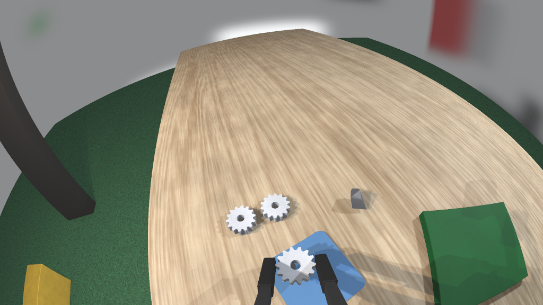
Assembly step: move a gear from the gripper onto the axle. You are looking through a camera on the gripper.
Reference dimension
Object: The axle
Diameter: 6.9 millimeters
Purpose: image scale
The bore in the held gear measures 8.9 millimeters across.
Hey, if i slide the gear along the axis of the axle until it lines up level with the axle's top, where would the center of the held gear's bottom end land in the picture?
x=295, y=268
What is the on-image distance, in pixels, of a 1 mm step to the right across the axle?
1.1
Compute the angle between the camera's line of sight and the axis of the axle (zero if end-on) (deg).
15.1°
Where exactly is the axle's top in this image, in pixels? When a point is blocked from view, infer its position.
x=291, y=265
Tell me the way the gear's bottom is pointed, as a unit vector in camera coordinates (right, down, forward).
[0.09, 0.73, 0.68]
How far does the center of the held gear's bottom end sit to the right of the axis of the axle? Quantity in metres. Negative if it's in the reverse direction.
0.0030
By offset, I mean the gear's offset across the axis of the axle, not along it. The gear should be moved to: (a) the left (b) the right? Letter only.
a
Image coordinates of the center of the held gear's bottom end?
x=295, y=267
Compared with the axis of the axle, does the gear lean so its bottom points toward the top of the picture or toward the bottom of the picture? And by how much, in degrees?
down, 0.1°
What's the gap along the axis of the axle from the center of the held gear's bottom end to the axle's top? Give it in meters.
Hard to tell from this far: about 0.0000 to 0.0060 m. A closer look would help.
